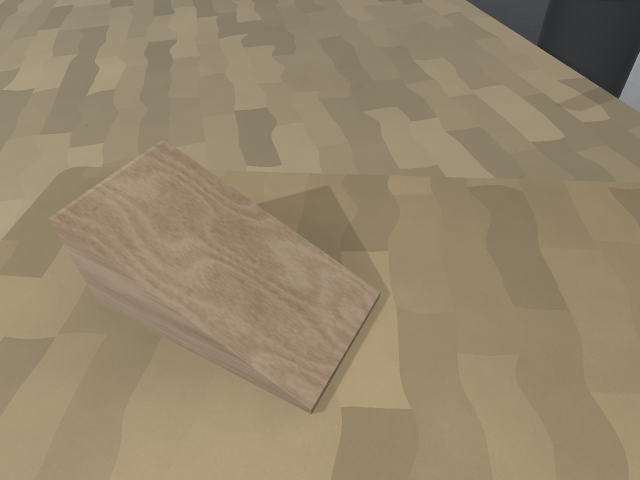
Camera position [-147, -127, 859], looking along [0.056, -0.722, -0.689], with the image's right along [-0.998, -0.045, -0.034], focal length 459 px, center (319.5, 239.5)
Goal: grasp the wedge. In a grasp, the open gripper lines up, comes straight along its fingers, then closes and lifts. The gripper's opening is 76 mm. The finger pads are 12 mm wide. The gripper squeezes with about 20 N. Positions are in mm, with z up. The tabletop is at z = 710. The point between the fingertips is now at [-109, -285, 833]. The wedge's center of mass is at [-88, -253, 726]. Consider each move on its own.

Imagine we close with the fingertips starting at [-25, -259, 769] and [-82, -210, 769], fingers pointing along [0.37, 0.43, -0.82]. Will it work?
No

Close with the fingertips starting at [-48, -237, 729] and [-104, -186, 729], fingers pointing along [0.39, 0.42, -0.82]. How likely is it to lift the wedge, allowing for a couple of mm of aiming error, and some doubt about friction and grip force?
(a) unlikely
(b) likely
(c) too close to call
a
